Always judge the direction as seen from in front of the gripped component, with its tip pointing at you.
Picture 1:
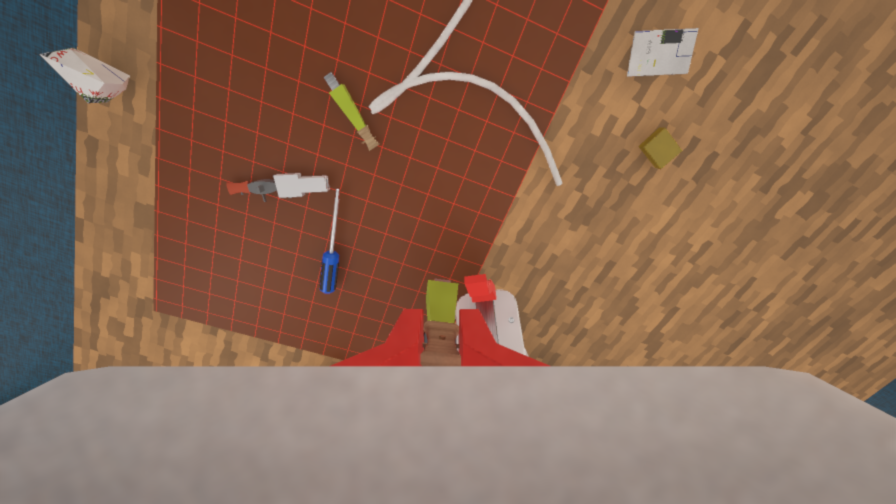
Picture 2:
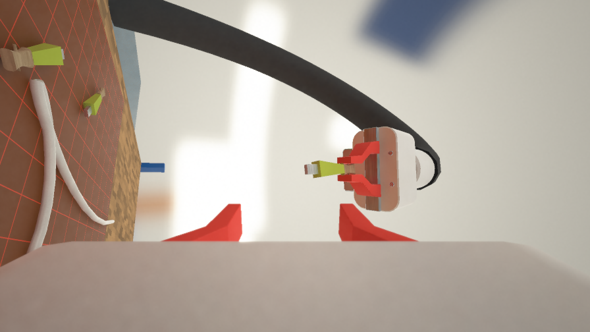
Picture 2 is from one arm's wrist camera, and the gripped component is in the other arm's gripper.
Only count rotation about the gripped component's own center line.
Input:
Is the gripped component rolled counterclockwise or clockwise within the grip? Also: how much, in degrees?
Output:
7° counterclockwise
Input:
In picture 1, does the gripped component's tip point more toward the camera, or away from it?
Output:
Away
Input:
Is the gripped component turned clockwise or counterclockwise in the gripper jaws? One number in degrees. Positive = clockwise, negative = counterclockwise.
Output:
-7
